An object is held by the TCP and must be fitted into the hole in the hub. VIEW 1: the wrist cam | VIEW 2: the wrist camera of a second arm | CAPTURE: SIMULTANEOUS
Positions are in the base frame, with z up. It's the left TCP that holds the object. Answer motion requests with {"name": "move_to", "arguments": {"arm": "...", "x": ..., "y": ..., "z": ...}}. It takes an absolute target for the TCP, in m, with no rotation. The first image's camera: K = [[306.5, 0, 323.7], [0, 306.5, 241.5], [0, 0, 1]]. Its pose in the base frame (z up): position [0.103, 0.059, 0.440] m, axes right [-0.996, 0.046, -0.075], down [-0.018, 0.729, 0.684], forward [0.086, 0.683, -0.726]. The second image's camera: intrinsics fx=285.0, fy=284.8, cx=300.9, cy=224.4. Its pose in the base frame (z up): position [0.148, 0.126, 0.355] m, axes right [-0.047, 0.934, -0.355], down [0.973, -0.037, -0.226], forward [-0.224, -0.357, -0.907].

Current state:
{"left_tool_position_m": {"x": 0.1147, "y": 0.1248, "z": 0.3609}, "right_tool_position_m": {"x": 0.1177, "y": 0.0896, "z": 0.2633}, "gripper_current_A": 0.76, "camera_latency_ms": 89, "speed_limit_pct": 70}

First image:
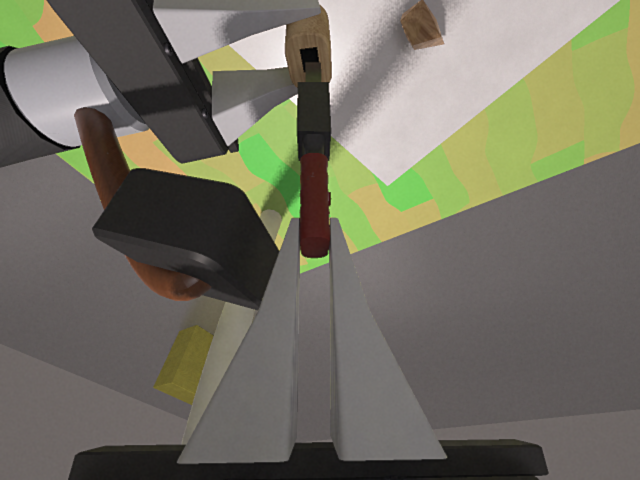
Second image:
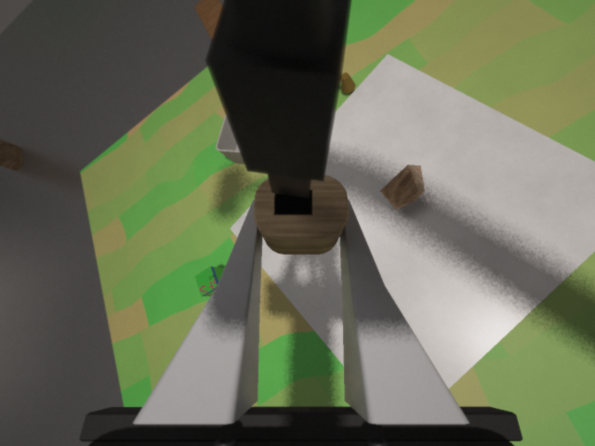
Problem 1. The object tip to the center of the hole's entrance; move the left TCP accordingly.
{"name": "move_to", "arguments": {"arm": "left", "x": 0.1167, "y": 0.1217, "z": 0.3525}}
